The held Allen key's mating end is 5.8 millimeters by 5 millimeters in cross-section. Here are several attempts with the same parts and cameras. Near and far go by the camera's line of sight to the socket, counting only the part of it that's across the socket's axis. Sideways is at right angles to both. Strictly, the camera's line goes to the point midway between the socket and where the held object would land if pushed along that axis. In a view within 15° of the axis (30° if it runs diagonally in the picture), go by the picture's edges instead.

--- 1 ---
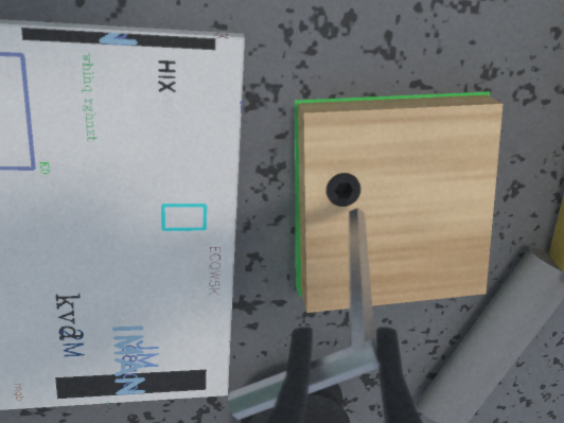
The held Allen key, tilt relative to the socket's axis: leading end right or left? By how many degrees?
9 deg right

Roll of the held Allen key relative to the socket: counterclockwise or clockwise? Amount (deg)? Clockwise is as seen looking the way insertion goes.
23 deg counterclockwise
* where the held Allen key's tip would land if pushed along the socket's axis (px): (348, 201)
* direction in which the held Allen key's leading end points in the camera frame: [0.00, -0.30, 0.95]

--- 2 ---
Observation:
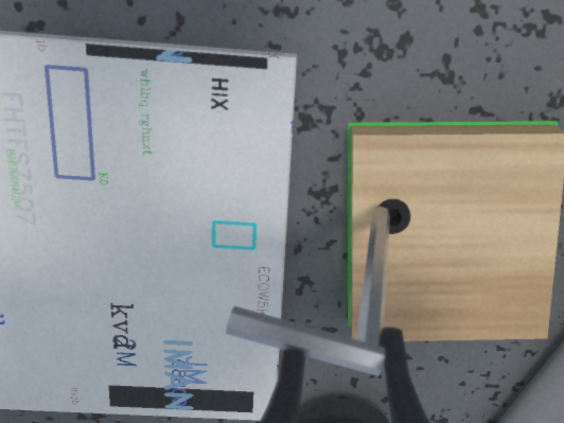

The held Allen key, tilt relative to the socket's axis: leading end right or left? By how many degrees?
7 deg right

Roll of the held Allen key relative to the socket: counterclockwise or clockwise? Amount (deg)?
15 deg clockwise
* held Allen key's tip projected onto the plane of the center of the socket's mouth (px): (380, 212)
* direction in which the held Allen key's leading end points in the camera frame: [0.08, -0.31, 0.95]

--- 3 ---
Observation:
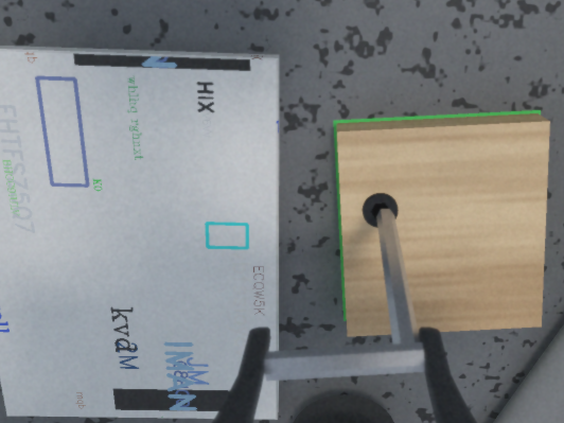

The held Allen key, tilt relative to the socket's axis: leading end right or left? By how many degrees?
1 deg right

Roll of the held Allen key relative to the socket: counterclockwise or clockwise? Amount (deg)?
1 deg counterclockwise
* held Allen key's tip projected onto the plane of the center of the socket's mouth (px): (384, 210)
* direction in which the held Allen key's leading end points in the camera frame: [0.00, -0.30, 0.95]
